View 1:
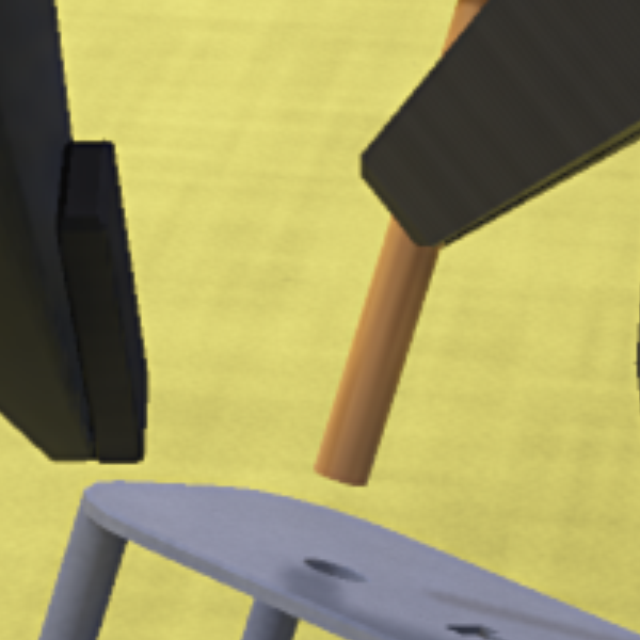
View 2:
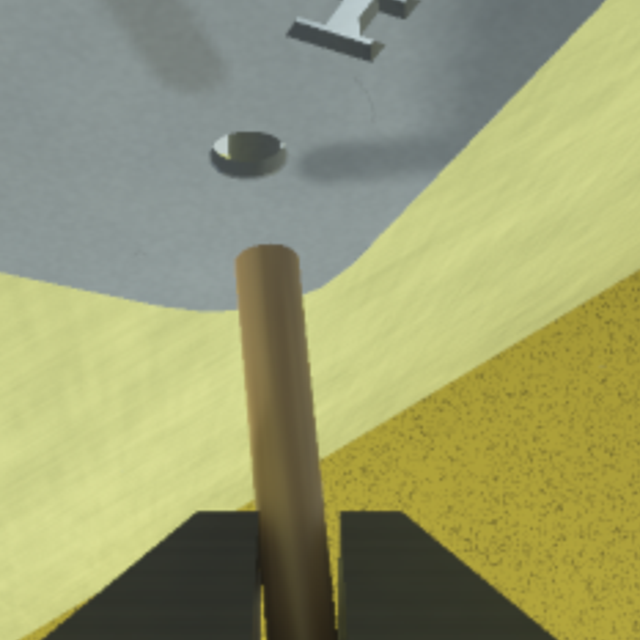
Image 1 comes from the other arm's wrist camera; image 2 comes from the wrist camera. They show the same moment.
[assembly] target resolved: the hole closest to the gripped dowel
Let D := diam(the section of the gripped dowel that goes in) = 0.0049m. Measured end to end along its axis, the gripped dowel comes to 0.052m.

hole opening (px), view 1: (336, 570)
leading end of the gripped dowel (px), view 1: (340, 476)
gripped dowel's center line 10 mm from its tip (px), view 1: (374, 367)
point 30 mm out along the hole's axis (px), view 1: (440, 241)
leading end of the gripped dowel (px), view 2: (266, 261)
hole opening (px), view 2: (248, 156)
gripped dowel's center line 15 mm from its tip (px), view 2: (283, 440)
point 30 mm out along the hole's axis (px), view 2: (259, 520)
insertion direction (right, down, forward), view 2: [-0.04, -0.93, 0.37]
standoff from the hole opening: 8.1 mm
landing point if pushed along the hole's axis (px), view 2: (263, 172)
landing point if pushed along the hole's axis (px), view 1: (312, 564)

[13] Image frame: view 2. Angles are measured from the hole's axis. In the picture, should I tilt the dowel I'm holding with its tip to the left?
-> No

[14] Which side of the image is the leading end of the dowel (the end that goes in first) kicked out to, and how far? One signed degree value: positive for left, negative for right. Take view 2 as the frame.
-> 3°

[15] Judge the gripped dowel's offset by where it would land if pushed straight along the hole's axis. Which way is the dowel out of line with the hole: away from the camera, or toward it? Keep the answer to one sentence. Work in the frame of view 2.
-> It is out of line away from the camera.
